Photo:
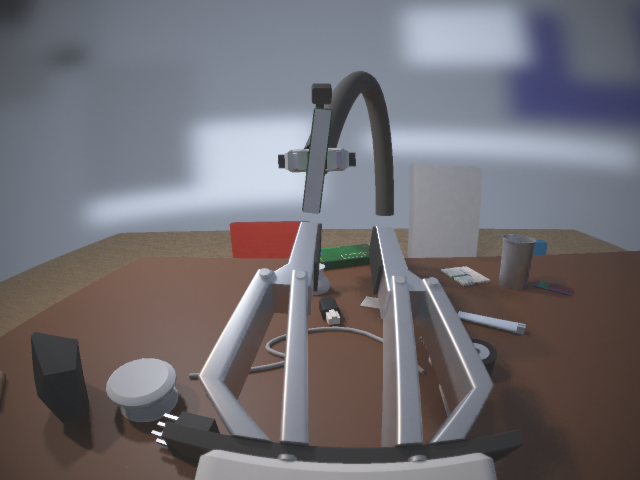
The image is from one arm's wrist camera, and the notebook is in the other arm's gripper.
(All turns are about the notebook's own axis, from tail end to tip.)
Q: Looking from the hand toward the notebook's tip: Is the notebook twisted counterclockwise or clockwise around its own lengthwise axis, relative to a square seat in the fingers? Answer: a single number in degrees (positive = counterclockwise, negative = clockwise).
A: 8

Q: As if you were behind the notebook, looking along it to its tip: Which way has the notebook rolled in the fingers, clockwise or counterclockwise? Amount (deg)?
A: counterclockwise, 8°

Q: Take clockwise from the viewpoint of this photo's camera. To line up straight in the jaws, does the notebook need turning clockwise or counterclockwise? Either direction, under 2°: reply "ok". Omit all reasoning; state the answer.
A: counterclockwise

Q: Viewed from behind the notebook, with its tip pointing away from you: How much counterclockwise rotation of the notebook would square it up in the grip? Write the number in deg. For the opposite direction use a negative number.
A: -8
